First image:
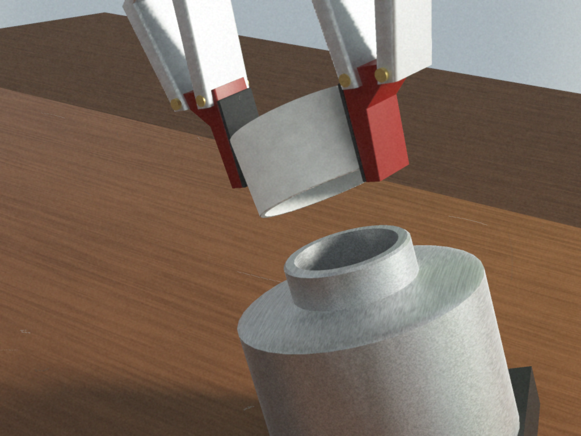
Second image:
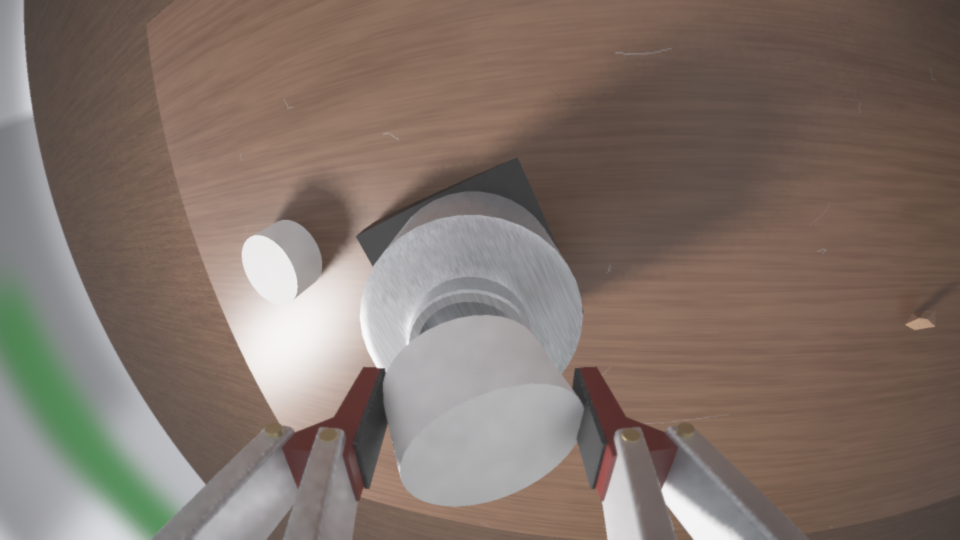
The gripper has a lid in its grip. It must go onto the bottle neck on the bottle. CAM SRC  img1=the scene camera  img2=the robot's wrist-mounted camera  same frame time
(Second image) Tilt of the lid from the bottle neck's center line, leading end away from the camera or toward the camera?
Toward

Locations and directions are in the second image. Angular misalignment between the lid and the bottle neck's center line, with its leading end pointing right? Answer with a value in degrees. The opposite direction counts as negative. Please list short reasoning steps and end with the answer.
Leading end at [465, 383]
20 mm back along its center line: [485, 428]
If it were straight, that would be at [463, 423]
The difference has a component of 23.0 px right
At about 3.47 px/mm, that's 23.0 / 3.47 = 6.6 mm
Its tail end leans asin(6.6 / 20) = 19° that way, so its leading end points left
=> -19

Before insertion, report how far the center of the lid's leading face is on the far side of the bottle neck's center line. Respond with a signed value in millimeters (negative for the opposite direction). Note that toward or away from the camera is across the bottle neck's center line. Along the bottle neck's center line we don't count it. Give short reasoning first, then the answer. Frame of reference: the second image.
The second image: leading end at [465, 383], bottle neck at [469, 349]
The first image: leading end at [329, 189], bottle neck at [346, 248]
Let g be the gap along the axis, d the offset away from the second image's camera, and s the offset to the right in the second image
s ≈ -1.0 mm
In the second image it looks 11.2 mm out along the axis: 0.51 g + 0.86 d + 0.01 s = 11.2
In the first image it looks 22.3 mm out along the axis: 0.95 g + 0.21 d + 0.22 s = 22.3
Solving: g = 24.0 mm, d = -1.2 mm
=> -1.2
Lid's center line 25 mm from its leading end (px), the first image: [304, 126]
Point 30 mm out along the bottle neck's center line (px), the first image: [325, 172]
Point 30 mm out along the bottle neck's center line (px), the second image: [467, 397]
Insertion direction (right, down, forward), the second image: [0.00, -0.33, 0.94]
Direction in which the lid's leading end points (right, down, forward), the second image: [-0.32, -0.47, 0.82]
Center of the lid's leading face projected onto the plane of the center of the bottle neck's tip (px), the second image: [467, 347]
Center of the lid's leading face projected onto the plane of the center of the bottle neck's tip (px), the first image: [346, 249]
